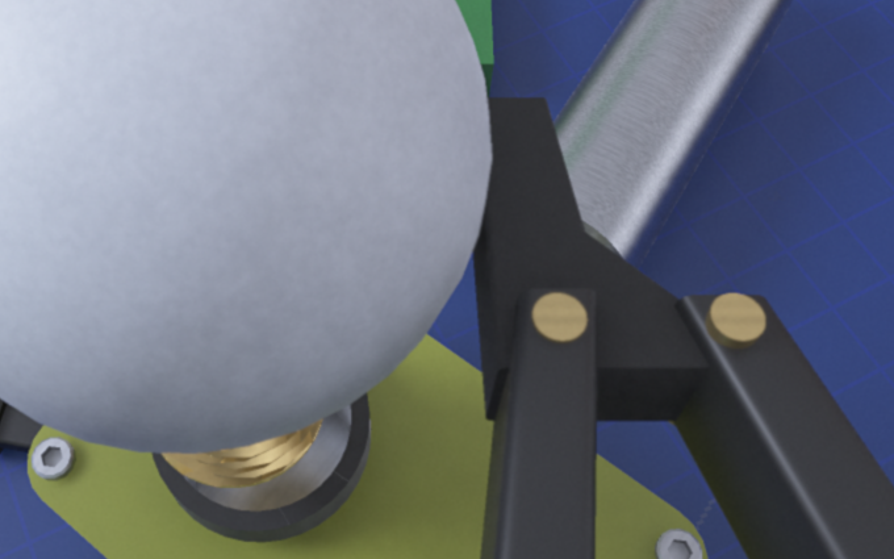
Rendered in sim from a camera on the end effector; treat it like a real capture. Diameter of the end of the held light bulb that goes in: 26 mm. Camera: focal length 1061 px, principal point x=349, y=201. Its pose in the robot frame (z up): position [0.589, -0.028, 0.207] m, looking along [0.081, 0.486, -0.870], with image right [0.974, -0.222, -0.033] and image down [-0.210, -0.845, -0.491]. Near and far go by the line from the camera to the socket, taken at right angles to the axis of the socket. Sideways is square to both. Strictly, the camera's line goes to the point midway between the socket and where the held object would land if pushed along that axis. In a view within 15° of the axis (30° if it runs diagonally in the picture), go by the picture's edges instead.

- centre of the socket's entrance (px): x=259, y=417
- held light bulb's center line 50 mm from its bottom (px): x=200, y=202
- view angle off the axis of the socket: 19°
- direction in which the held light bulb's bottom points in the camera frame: [-0.01, 0.57, 0.82]
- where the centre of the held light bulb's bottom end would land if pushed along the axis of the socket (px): x=244, y=423
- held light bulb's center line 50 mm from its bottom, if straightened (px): x=174, y=242
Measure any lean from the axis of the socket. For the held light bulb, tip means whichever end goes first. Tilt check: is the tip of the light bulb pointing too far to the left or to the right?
left
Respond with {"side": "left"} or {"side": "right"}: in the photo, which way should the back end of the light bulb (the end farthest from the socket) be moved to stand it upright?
{"side": "left"}
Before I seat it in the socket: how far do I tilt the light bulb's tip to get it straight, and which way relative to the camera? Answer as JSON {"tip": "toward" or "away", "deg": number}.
{"tip": "away", "deg": 4}
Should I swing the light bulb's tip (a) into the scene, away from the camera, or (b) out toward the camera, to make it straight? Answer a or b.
a
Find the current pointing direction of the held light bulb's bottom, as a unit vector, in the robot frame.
[-0.06, -0.08, -0.99]
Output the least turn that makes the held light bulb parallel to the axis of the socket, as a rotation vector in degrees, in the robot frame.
[5, -4, 0]
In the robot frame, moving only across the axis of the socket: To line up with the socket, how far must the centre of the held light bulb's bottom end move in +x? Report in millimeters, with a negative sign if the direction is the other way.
2.3
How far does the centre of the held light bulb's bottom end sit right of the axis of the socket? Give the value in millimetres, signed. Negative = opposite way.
-2.3
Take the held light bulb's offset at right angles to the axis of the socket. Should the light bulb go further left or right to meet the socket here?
right
